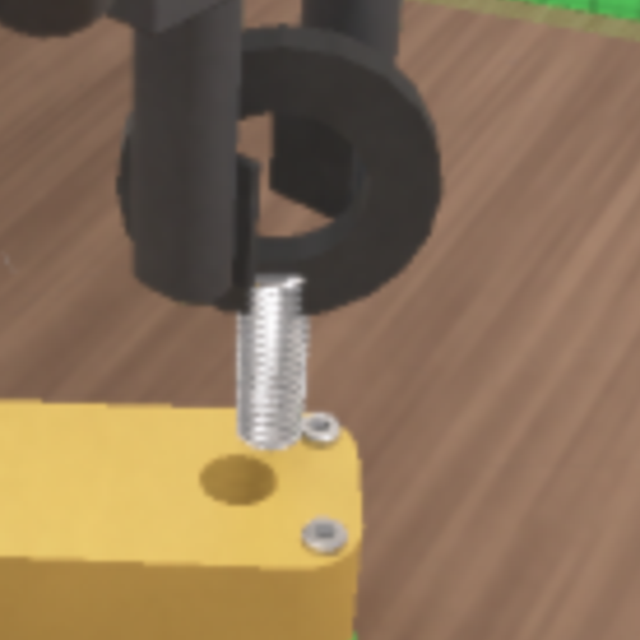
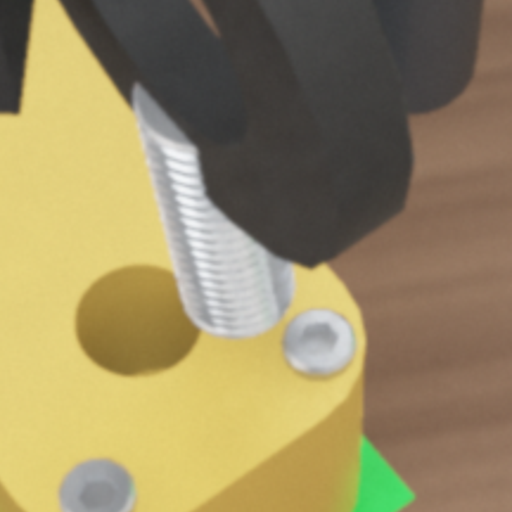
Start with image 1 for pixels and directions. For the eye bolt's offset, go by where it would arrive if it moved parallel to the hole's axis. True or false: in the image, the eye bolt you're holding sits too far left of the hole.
False
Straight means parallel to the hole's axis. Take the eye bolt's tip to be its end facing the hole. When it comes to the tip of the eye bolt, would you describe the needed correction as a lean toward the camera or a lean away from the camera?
Toward
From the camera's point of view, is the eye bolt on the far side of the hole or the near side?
The far side
